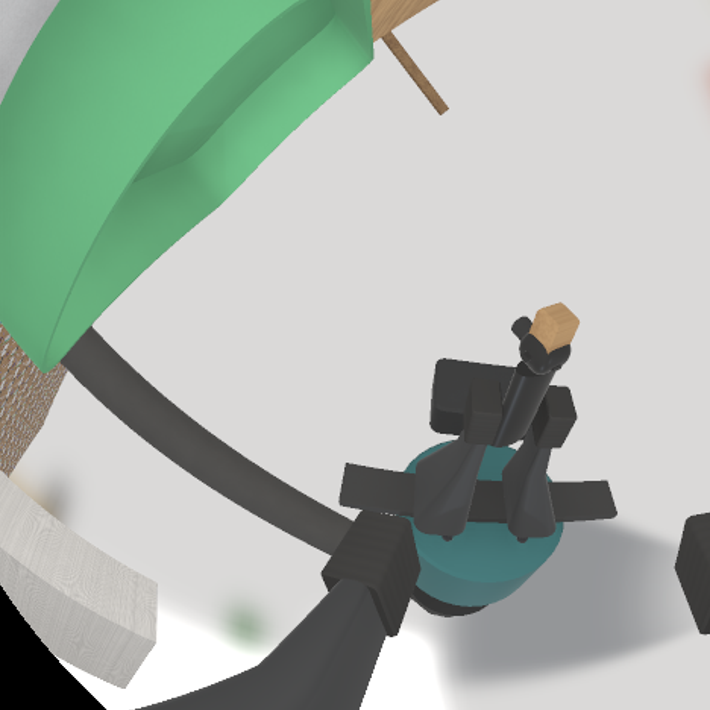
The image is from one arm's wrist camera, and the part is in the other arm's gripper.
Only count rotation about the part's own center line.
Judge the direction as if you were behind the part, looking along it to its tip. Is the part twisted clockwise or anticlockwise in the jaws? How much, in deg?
Clockwise, 32°
